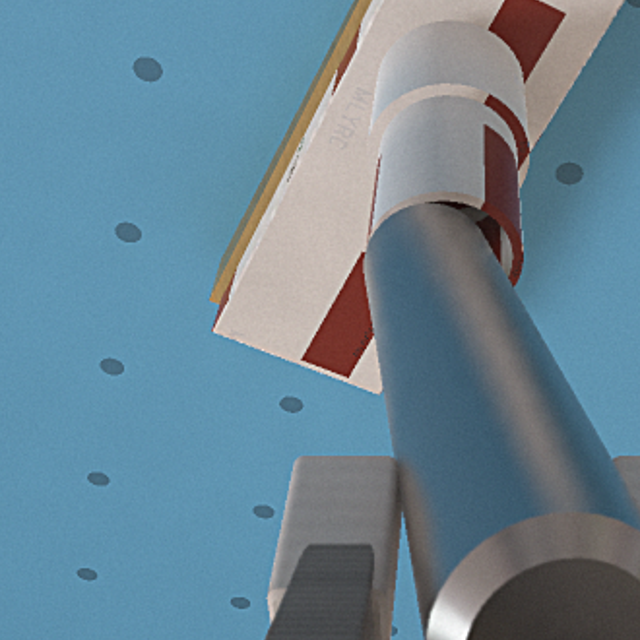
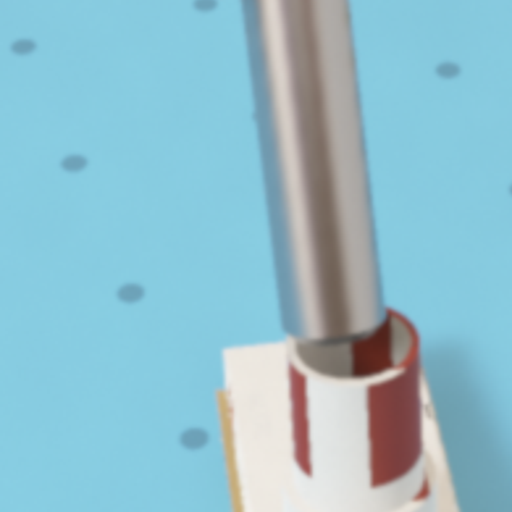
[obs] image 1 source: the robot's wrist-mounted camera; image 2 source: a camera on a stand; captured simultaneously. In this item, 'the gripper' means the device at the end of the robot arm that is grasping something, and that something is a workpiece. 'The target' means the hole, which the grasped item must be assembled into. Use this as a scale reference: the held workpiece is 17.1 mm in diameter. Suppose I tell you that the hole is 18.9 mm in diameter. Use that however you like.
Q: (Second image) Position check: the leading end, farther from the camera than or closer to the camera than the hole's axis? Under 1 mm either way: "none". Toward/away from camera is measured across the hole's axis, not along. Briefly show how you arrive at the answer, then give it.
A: The second image: leading end at [335, 332], hole at [352, 342]
The first image: leading end at [426, 260], hole at [444, 258]
Let g be the gap along the axis, d the offset away from the second image's camera, and s the offset to the right in the second image
s ≈ -2.8 mm
In the second image it looks 1.8 mm out along the axis: 0.78 g + 0.62 d = 1.8
In the first image it looks 0.4 mm out along the axis: 0.57 g - 0.7 d + 0.42 s = 0.4
Solving: g = 2.5 mm, d = -0.2 mm
=> none

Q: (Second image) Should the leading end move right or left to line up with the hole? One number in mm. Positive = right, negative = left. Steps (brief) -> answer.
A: Leading end at [335, 332], hole at [352, 342]
Gap along the axis ≈ 2.5 mm
Pushed straight in, it lands at [335, 344]
Its miss has a component of 17.2 px left
Scale that way ≈ 6.17 px/mm
Offset = 17.2 / 6.17 = 2.8 mm
=> +2.8

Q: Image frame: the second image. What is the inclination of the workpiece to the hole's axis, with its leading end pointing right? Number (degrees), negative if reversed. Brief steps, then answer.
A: Leading end at [335, 332]
50 mm back along its center line: [299, 31]
If it were straight, that would be at [321, 72]
The difference has a component of 21.5 px left
At about 6.45 px/mm, that's 21.5 / 6.45 = 3.3 mm
Its tail end leans asin(3.3 / 50) = 4° that way, so its leading end points right
=> +4

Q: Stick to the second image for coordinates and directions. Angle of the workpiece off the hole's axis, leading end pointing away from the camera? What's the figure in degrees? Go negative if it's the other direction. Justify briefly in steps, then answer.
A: If it were straight, the workpiece would be seen about 52° from end-on
It's seen about 72° from end-on
Its tail end leans 72 - 52 = 20° farther from the camera, so its leading end points closer to the camera
=> -20
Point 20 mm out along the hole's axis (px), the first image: [441, 351]
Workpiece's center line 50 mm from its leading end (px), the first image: [476, 401]
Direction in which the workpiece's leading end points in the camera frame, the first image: [-0.16, -0.20, 0.97]
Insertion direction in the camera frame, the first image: [-0.02, -0.51, 0.86]
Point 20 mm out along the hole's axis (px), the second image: [348, 243]
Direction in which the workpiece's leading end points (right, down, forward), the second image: [0.11, 0.97, 0.20]
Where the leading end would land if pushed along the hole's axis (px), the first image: [426, 250]

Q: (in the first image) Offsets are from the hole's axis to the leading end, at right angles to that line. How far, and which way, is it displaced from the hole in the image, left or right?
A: 2.5 mm left

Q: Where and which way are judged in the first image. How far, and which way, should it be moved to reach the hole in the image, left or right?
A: 2.5 mm right
